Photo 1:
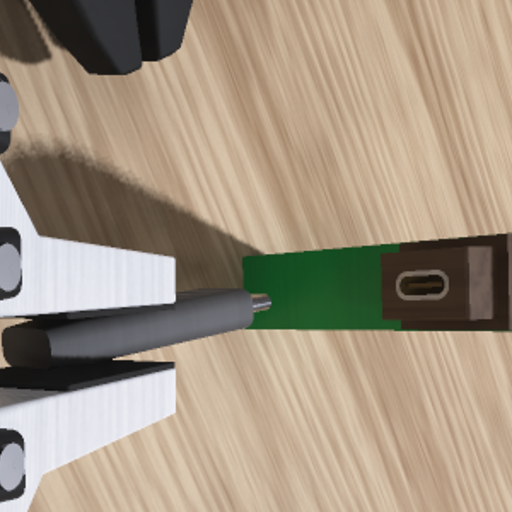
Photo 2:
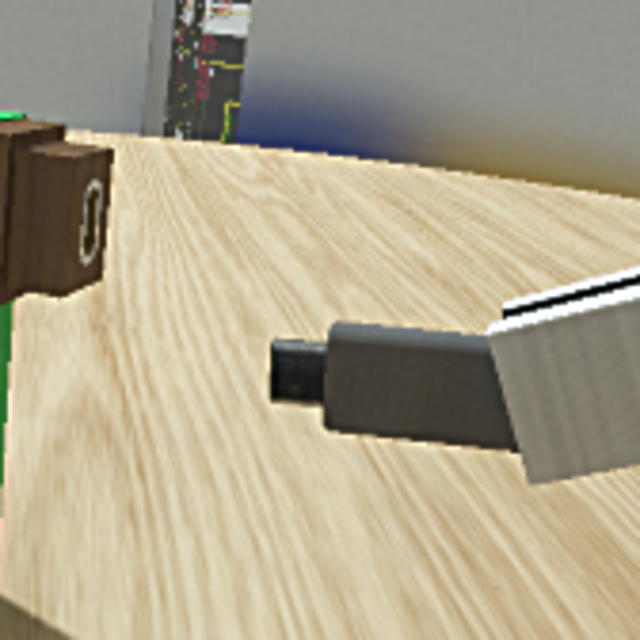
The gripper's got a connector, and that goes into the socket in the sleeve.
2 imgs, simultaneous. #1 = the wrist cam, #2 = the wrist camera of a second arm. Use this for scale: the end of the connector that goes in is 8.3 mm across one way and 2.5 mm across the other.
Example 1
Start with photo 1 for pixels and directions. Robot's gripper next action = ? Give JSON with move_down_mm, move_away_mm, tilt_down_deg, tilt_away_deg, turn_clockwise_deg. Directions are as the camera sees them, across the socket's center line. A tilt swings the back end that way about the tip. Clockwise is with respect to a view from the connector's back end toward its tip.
{"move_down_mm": -1.8, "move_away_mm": -14.5, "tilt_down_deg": -6, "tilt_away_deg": 6, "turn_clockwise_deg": -2}

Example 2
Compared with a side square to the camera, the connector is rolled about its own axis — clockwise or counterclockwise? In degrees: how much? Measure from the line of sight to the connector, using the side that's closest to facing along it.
clockwise, 9.4°

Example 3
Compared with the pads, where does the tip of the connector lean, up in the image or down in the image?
up

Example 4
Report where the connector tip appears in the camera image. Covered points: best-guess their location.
[252, 301]

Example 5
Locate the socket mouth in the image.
[421, 285]

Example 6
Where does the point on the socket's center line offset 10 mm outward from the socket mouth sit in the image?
[382, 286]

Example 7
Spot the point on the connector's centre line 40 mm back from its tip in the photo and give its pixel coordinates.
[60, 340]

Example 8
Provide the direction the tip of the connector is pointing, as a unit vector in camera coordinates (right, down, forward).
[0.76, -0.16, 0.63]

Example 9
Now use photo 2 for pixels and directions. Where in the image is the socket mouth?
[90, 222]

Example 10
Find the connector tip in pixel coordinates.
[270, 370]

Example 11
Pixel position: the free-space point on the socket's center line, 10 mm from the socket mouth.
[166, 235]

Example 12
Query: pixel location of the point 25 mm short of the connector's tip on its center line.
[475, 391]

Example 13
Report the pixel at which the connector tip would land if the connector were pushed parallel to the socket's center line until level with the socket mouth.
[87, 330]

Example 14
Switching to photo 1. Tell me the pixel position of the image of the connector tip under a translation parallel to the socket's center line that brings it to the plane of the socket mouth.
[354, 297]
